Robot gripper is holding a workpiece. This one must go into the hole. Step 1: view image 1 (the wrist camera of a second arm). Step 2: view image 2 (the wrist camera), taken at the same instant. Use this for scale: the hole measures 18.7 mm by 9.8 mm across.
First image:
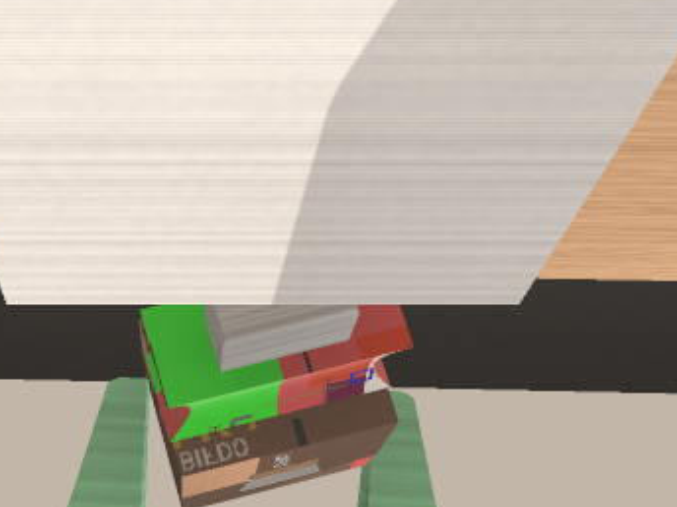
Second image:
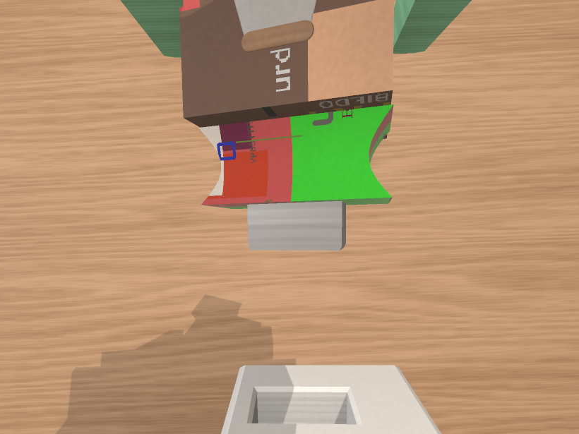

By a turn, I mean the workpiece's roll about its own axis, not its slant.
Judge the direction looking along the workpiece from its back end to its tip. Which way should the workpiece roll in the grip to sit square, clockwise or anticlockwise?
Anticlockwise
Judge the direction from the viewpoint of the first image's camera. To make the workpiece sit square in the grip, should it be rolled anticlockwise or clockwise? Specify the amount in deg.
18° clockwise
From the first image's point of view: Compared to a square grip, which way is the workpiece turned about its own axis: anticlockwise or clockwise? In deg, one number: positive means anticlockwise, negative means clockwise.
+18
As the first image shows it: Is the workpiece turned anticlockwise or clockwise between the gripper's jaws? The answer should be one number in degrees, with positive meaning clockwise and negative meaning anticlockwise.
-18
